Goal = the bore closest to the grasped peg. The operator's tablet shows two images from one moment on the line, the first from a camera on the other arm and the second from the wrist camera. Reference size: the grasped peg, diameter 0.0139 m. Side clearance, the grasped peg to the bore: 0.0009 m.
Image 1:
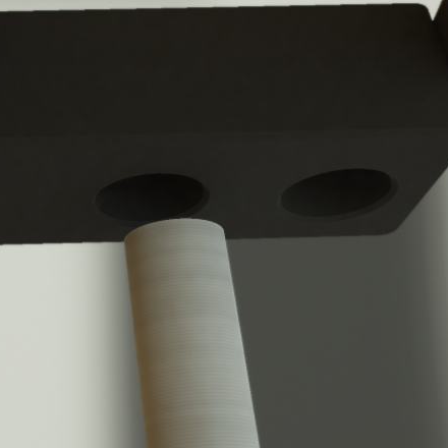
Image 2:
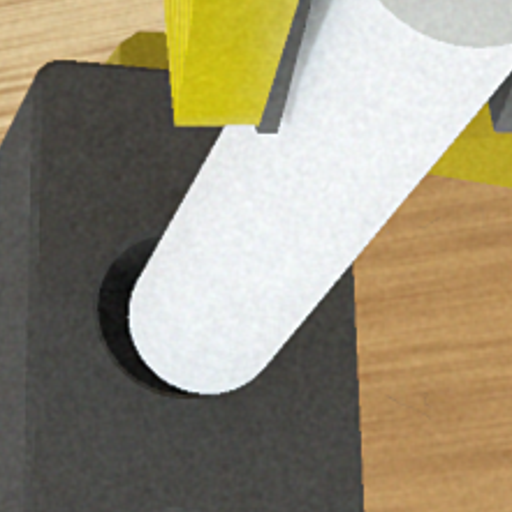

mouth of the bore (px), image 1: (149, 201)
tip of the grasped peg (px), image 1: (173, 237)
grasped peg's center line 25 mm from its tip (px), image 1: (198, 422)
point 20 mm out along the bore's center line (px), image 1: (168, 336)
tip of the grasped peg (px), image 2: (203, 319)
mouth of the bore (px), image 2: (179, 311)
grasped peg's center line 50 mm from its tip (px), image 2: (340, 121)
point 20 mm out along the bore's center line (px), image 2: (237, 245)
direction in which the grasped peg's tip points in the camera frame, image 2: [-0.11, 0.42, 0.90]
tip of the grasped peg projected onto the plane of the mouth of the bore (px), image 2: (187, 337)
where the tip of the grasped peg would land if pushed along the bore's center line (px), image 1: (168, 199)
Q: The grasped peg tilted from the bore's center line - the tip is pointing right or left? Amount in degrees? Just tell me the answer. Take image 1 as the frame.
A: right, 0.5°
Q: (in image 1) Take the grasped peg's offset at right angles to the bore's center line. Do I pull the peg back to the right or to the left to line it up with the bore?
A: left
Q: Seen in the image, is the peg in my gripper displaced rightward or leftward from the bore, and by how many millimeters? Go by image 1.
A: Rightward, 2.6 mm
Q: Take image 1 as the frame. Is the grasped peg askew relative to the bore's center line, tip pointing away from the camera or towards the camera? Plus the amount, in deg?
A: towards, 3.7°
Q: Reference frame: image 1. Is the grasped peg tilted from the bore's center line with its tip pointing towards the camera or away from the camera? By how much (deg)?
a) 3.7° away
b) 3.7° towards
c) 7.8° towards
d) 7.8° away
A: b
